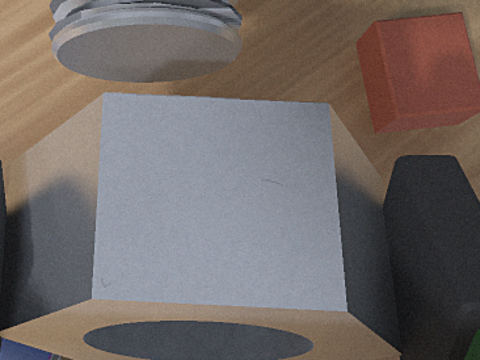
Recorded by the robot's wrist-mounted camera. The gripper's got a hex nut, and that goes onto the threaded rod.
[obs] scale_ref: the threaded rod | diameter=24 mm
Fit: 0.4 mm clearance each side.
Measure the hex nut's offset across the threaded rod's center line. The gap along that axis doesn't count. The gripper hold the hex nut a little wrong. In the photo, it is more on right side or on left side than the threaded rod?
Right side

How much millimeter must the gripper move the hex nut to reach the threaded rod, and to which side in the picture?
5.7 mm to the left

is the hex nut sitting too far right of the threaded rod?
yes

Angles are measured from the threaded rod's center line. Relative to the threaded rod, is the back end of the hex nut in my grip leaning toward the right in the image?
No

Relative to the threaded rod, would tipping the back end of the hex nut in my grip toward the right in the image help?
Yes

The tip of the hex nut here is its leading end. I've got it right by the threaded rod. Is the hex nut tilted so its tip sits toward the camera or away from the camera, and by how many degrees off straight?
Tip away from the camera, 11°

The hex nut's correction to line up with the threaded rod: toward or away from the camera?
Toward

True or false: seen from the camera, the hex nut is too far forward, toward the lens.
False

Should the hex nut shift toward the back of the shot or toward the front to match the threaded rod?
Toward the front
